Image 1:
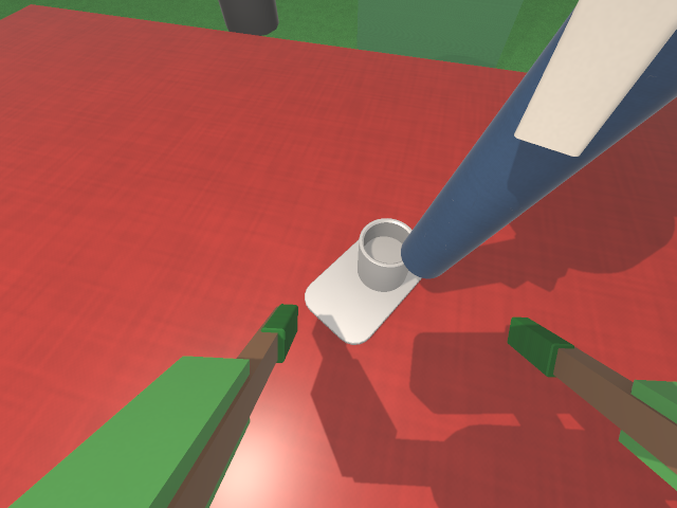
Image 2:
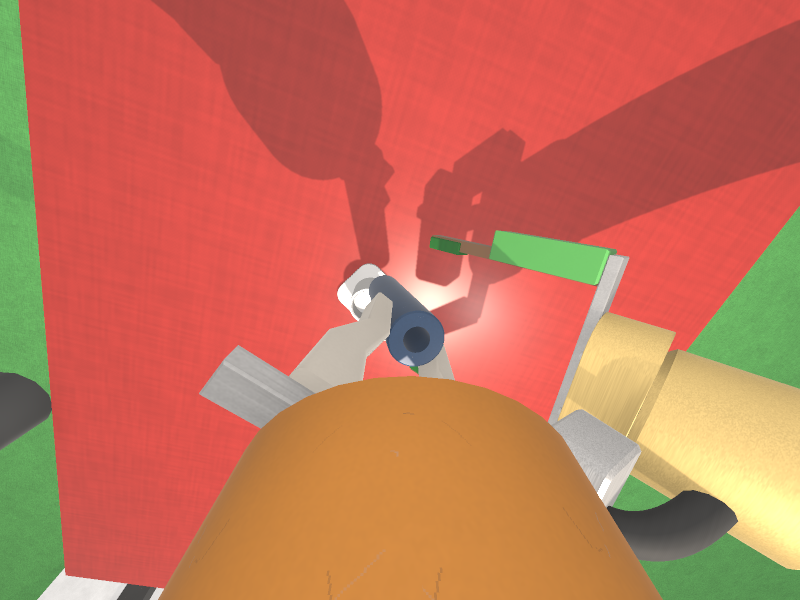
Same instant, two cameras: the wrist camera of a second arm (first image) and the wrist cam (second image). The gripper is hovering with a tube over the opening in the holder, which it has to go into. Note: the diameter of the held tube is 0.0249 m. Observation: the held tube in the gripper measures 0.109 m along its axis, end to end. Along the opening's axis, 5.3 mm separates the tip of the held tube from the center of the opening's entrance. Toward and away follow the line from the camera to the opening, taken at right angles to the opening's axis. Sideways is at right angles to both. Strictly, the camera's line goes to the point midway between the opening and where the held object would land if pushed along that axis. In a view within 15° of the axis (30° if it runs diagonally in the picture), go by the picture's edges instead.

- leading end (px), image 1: [424, 255]
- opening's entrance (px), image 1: [388, 241]
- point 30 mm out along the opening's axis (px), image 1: [396, 203]
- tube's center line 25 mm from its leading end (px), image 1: [447, 231]
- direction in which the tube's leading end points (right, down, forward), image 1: [-0.15, 0.37, 0.91]
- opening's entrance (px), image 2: [368, 306]
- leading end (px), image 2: [384, 290]
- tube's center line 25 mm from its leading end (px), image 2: [388, 297]
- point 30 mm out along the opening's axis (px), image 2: [365, 322]
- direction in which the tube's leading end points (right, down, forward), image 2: [-0.18, -0.22, 0.96]
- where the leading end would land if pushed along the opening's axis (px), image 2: [384, 288]
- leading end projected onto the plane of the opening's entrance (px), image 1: [422, 260]
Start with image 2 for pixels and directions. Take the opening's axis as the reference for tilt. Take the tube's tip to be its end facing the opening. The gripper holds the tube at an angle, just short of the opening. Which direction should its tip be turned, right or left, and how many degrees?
Right, 7 degrees
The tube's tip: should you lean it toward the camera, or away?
toward
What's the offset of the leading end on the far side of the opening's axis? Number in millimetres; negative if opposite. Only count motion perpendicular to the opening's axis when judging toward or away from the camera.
-17
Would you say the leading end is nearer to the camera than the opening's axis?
yes
